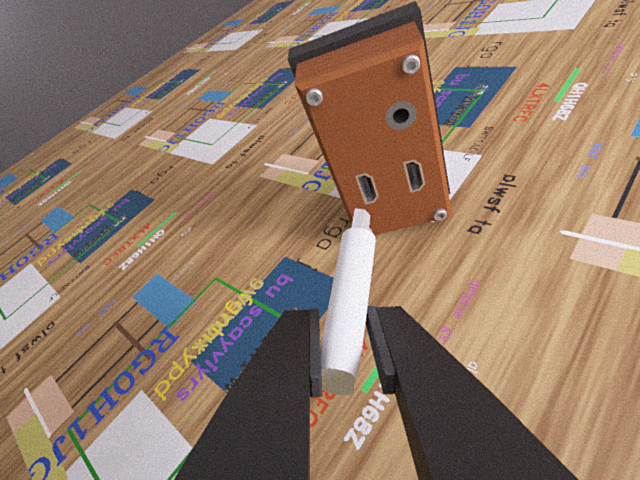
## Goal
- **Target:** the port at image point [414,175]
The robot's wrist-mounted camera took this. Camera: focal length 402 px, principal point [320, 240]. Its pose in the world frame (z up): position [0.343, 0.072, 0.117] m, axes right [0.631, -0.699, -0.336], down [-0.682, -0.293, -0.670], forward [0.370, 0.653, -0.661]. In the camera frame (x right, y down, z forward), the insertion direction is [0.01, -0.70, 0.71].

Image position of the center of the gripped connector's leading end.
[361, 224]
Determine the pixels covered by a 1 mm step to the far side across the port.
1.9
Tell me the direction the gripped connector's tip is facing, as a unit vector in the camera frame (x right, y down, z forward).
[0.18, -0.77, 0.62]
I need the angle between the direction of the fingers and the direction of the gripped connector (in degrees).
34.0°
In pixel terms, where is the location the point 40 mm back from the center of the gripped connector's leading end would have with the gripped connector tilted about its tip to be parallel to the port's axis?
[373, 343]
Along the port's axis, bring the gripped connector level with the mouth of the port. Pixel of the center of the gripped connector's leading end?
[353, 139]
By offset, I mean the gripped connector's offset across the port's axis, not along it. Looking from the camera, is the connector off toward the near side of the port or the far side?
Near side
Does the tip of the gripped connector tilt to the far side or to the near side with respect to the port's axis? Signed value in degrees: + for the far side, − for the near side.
-3.4
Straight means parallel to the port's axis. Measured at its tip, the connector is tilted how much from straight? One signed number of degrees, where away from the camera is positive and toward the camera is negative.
-3.4°
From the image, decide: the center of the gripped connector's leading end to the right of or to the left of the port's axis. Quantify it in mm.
Left, 21.0 mm
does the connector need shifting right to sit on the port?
yes
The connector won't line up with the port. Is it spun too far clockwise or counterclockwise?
It's spun 18.8° too far clockwise.
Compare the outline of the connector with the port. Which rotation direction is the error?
Clockwise
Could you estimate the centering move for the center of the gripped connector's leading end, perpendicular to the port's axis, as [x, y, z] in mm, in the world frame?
[12.8, -14.4, -24.9]
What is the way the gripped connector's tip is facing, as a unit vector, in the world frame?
[0.86, 0.50, 0.04]
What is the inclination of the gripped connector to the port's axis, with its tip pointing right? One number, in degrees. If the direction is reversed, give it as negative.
11.3
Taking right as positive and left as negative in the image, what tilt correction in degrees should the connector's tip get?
-11.3°
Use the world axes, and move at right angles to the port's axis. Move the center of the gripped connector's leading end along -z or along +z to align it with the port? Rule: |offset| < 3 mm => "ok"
-z
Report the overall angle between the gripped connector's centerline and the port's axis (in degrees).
11.8°
